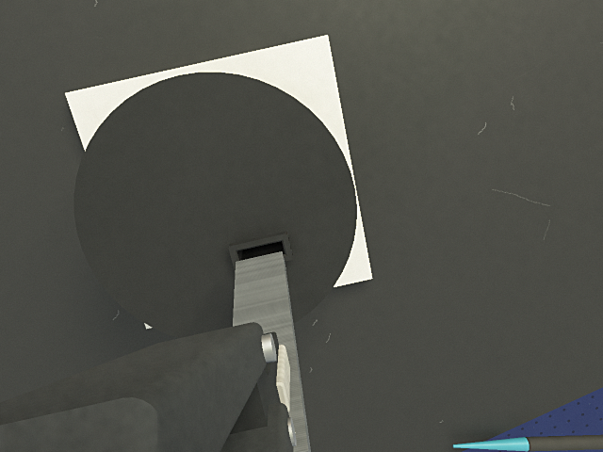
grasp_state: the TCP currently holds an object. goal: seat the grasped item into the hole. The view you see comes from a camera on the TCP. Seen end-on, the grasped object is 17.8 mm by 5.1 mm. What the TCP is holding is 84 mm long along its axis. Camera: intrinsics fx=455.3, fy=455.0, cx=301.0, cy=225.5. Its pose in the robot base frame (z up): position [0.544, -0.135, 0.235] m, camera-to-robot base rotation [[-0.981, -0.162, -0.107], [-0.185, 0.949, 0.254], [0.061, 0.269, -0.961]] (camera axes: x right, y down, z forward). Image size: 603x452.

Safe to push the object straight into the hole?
Not yet. Tilt the object's rear end 4 deg left and 11 deg towards the camera, pivoting on its tip. Then guide it straight in.
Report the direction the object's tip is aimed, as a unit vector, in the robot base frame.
[0.08, -0.18, -0.98]
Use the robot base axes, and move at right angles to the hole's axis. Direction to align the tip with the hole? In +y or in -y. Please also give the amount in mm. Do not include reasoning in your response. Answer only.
0.1 mm -y
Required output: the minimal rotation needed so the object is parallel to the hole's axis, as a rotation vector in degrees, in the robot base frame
[10, 4, 0]
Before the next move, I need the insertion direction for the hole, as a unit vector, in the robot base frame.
[0.00, 0.00, -1.00]
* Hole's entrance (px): [260, 253]
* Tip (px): [260, 261]
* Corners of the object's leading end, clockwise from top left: [235, 261], [282, 251], [285, 262], [239, 272]
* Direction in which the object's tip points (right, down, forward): [-0.10, -0.45, 0.89]
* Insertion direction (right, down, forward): [-0.06, -0.27, 0.96]
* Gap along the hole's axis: 9.8 mm
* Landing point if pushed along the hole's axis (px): [261, 253]
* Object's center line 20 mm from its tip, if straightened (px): [259, 282]
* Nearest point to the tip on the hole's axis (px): [260, 261]
